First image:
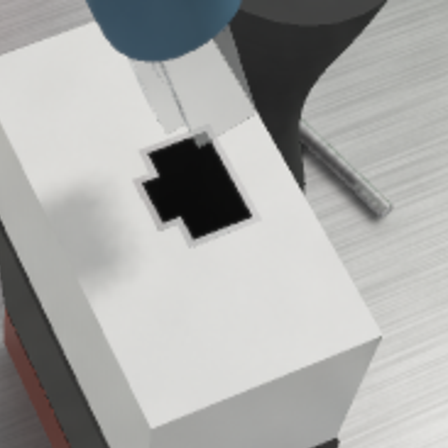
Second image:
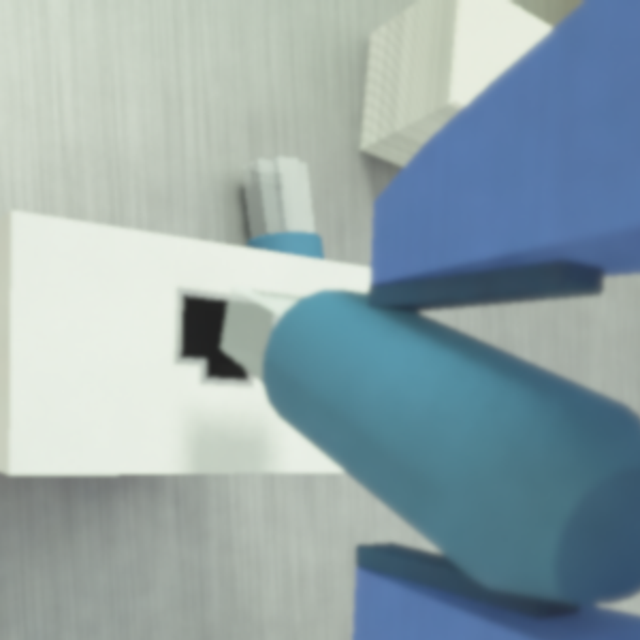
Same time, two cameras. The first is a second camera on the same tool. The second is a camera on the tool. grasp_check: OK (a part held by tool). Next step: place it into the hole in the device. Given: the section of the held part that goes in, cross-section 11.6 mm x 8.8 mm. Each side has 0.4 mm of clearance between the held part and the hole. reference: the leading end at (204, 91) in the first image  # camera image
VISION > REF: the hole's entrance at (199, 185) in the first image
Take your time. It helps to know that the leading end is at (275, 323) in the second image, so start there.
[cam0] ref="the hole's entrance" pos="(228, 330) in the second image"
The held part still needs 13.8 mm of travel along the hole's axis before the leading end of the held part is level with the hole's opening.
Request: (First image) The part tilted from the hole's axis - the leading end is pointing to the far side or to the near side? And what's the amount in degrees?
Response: Far side, 4.4 degrees
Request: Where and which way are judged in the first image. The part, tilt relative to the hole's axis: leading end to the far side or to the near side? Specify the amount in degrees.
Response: Far side, 4.4 degrees
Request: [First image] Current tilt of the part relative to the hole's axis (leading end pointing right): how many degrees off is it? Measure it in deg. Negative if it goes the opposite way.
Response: +17.5
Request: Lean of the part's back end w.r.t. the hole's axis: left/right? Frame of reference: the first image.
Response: Left
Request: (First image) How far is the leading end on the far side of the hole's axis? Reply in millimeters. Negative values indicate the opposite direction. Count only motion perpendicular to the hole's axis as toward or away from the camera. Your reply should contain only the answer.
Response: +1.4
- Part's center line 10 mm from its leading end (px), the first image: (179, 26)
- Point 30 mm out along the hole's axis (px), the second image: (377, 317)
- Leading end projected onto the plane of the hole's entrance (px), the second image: (216, 328)
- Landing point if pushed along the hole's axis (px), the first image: (194, 173)
